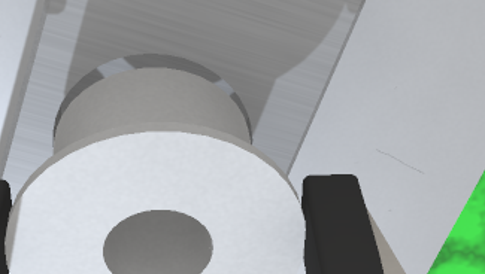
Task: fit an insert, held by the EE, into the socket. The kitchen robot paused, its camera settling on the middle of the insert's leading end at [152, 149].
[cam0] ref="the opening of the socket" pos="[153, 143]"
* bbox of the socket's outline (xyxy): [53, 53, 252, 224]
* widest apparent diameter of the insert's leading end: 195 px
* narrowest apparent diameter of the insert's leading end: 153 px
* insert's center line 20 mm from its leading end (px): [157, 235]
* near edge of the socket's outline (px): [158, 53]
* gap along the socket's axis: 3 mm
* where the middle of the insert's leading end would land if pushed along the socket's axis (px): [153, 138]
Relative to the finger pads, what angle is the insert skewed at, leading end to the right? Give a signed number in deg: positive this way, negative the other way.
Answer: -3
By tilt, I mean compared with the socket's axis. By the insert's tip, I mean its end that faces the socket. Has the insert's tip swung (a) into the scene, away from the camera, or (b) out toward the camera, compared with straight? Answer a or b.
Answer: b
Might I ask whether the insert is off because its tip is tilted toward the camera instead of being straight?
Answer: Yes
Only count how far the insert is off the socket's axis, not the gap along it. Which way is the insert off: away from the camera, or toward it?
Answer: toward
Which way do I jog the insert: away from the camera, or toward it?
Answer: away
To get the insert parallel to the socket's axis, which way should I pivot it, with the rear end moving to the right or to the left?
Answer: left
